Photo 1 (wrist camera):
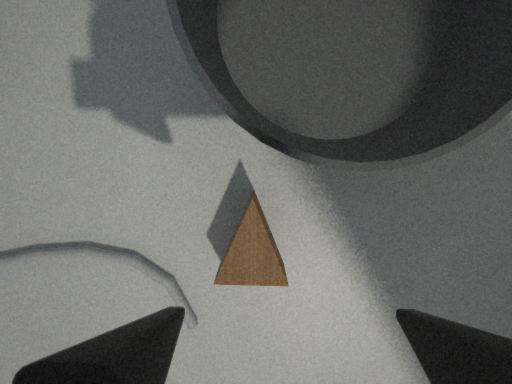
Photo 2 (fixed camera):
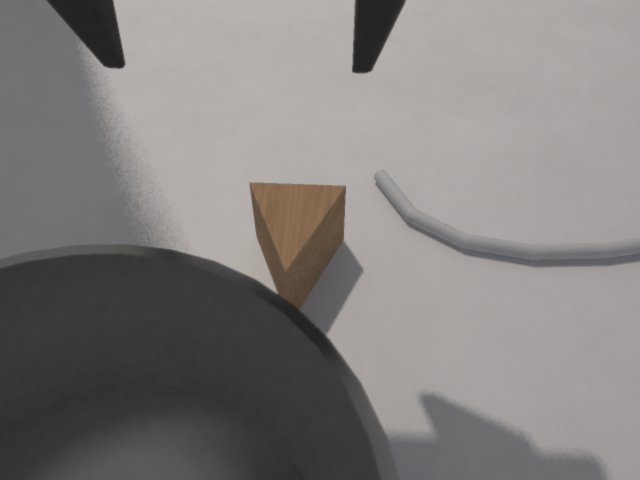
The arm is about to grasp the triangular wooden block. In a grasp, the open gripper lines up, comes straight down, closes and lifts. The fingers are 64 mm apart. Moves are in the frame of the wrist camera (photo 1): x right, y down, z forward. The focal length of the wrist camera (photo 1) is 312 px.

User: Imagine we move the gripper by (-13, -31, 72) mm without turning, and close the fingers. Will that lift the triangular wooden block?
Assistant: Yes
